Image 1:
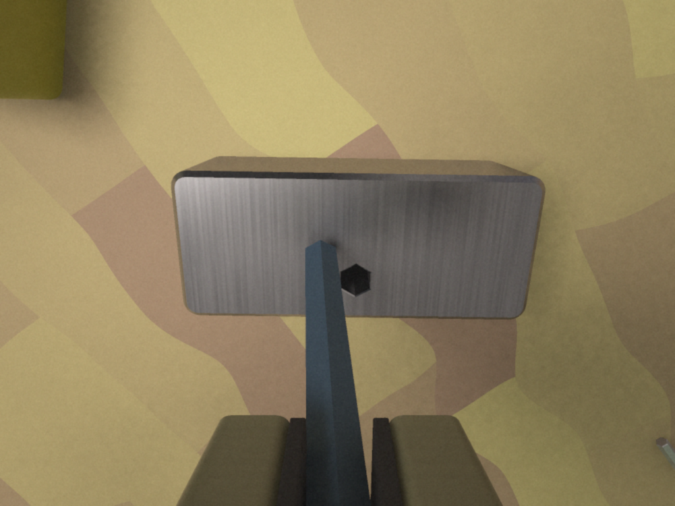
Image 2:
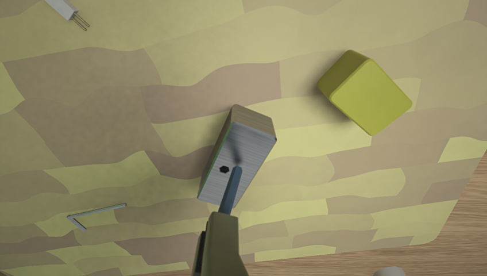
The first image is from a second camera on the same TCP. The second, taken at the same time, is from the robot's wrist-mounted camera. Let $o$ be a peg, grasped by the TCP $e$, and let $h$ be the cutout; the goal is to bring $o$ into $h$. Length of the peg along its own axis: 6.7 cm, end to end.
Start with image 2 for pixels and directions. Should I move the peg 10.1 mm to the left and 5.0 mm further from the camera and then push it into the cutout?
No. Swing the peg's tail end 11 degrees to the right, pivoting on its tip. Then make that move, and guide it straight in.

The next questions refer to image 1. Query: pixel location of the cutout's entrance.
(355, 280)

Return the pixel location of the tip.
(320, 254)

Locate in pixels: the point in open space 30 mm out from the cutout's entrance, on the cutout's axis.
(361, 349)

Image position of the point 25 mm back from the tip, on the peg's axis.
(325, 326)

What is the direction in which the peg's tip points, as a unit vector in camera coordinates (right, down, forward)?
[-0.07, -0.48, 0.88]

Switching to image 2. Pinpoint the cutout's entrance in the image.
(224, 169)

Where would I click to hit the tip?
(237, 169)

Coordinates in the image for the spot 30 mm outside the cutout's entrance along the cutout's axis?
(221, 200)

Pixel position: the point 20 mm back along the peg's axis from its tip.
(231, 188)

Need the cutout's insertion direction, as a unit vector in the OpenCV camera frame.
[-0.02, -0.56, 0.83]

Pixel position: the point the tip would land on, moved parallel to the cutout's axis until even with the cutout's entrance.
(237, 165)

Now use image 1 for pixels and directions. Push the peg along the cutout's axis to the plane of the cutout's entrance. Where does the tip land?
(321, 248)
